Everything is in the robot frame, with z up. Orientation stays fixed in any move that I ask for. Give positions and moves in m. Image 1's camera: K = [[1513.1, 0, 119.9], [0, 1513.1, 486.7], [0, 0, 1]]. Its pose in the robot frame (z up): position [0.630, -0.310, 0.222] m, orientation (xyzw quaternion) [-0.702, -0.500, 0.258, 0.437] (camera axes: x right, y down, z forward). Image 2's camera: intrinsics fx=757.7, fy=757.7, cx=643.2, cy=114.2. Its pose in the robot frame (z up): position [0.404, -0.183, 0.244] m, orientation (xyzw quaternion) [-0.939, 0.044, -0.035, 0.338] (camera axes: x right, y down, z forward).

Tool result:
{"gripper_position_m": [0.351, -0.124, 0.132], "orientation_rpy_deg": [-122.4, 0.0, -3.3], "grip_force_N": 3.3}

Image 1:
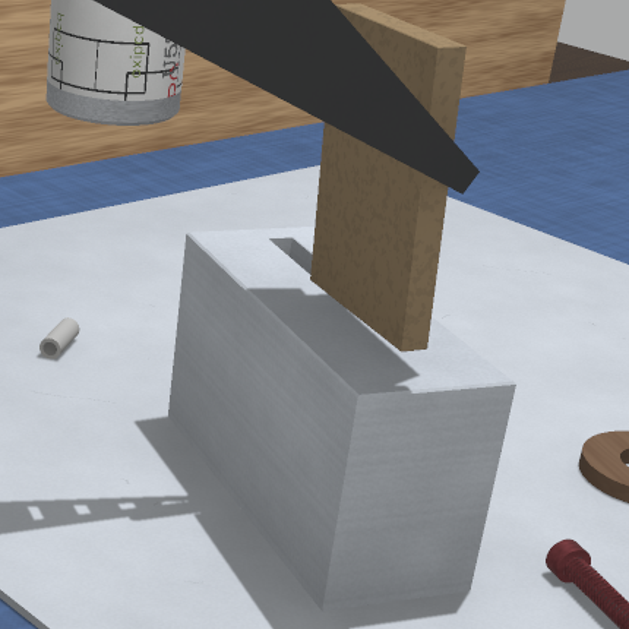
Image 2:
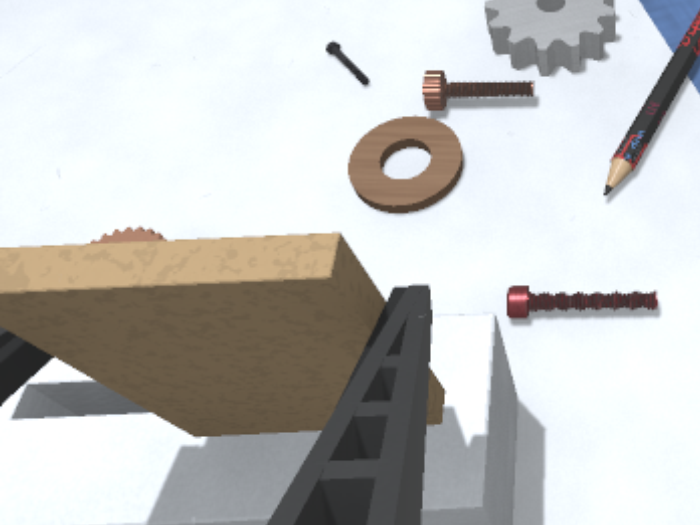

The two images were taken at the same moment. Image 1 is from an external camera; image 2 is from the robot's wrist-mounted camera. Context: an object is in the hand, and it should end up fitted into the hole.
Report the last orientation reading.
[-122.4, 0.0, -3.3]

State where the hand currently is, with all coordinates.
[0.351, -0.124, 0.132]

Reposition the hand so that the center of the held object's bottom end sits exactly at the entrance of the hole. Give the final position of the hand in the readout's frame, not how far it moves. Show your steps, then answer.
Now at [0.351, -0.124, 0.132]
Move by [-0.038, 0.009, -0.005]
x: 0.351 - 0.038 = 0.313
y: -0.124 + 0.009 = -0.115
z: 0.132 - 0.005 = 0.127
Final answer: [0.313, -0.115, 0.127]
